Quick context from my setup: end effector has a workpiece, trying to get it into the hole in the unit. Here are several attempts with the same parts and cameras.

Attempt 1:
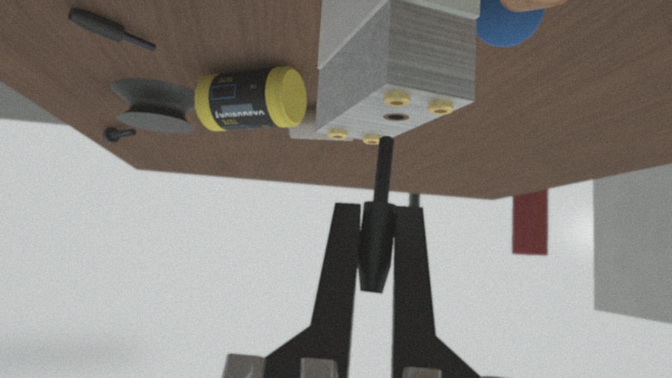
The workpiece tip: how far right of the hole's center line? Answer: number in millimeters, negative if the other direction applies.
-2.2
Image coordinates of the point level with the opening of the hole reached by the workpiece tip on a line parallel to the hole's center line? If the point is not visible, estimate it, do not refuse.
(387, 116)

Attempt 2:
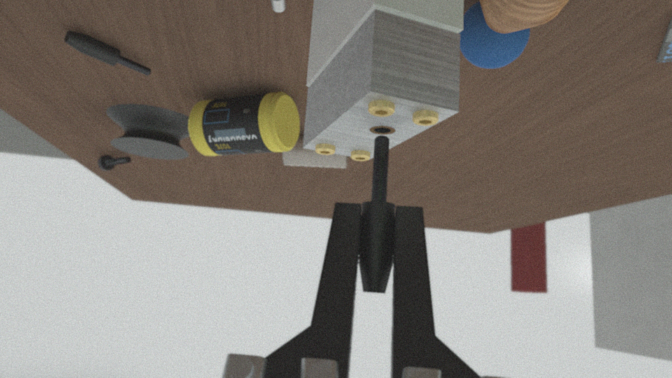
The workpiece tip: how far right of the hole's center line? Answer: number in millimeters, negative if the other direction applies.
0.0
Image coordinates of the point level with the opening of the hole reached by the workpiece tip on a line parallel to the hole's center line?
(382, 130)

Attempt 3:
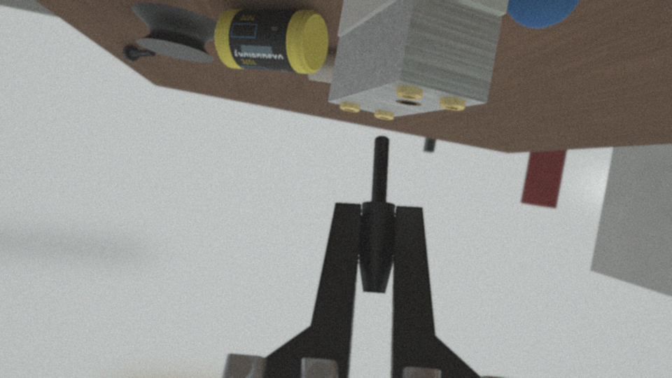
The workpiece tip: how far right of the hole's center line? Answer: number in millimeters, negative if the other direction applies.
-5.3
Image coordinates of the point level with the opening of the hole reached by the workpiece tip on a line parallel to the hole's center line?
(388, 99)

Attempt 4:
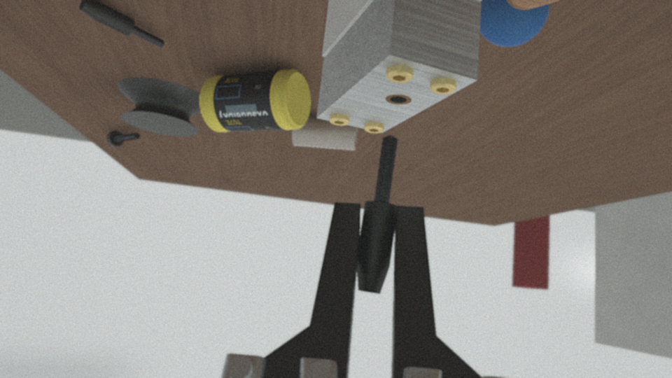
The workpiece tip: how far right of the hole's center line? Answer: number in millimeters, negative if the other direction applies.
-1.2
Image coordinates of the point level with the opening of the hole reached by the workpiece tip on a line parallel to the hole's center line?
(393, 100)

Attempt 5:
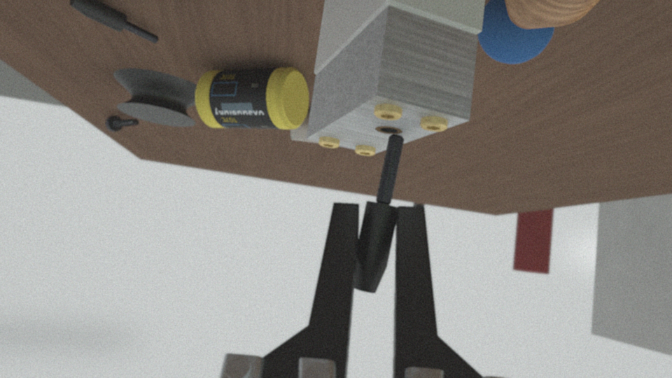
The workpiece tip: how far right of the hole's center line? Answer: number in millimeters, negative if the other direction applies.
+2.3
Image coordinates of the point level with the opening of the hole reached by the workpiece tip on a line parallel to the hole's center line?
(397, 133)

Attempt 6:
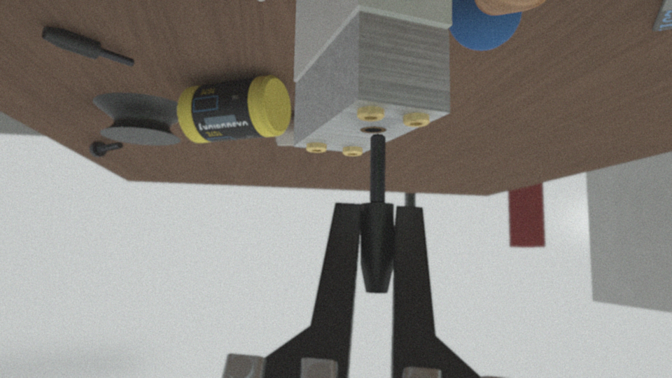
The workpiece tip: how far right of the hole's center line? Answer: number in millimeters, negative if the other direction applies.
+1.2
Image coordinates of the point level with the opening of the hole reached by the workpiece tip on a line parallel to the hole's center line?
(378, 130)
